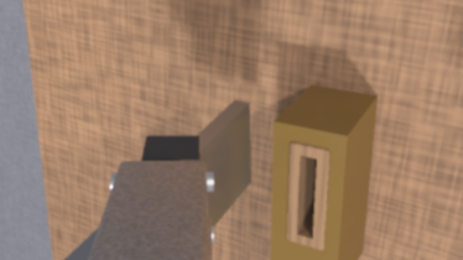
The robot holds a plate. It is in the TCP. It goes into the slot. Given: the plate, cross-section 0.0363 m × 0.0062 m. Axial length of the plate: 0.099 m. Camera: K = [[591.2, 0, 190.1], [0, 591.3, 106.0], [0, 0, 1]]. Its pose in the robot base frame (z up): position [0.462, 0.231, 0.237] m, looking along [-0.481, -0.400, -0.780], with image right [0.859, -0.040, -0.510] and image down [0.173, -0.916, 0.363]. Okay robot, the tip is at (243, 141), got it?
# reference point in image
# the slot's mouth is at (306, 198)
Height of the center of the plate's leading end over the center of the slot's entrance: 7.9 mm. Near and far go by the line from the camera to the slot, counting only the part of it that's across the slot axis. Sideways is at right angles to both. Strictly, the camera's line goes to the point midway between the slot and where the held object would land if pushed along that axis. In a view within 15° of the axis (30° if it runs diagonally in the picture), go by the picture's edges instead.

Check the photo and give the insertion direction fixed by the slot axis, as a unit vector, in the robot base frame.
[0.00, 0.00, -1.00]
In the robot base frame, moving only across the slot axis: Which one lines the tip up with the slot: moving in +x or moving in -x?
+x
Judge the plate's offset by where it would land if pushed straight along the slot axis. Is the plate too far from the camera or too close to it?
Too close to the camera, by 6 mm.
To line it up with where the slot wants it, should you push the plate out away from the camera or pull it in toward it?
Push out
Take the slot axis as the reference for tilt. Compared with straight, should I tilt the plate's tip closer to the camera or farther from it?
Farther from the camera.
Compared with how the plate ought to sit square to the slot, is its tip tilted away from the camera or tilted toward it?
Toward it
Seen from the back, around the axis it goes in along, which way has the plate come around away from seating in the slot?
Clockwise
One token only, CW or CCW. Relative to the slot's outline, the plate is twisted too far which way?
CW
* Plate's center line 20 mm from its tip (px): (218, 168)
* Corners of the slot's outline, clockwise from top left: (300, 155), (317, 159), (312, 239), (297, 234)
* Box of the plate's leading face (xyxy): [235, 99, 251, 181]
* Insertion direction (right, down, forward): [0.51, -0.36, 0.78]
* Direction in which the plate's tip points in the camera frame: [0.52, -0.45, 0.73]
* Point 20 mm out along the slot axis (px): (287, 224)
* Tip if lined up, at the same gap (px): (299, 208)
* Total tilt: 5.7 degrees
